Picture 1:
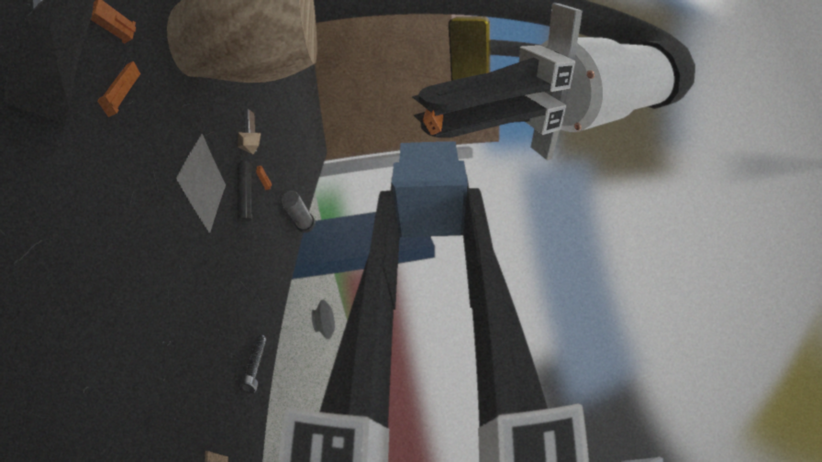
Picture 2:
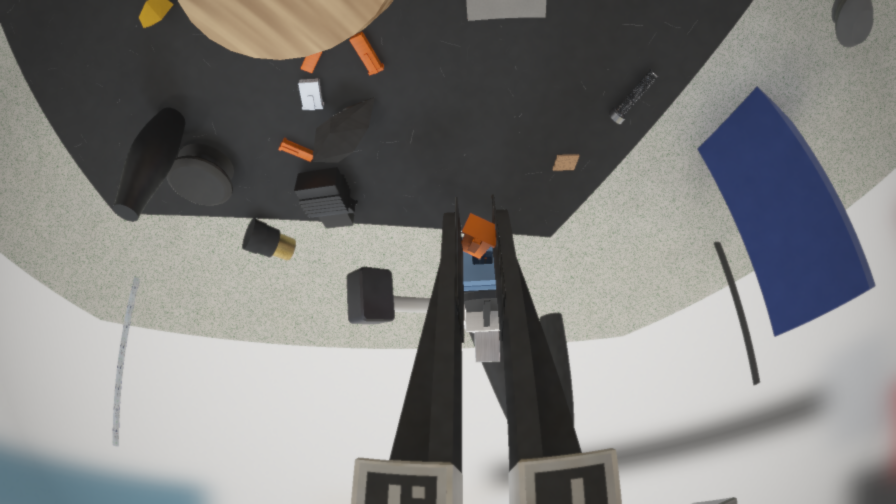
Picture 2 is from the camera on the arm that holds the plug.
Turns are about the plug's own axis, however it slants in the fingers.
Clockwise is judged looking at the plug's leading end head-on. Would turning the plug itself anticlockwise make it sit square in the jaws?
no
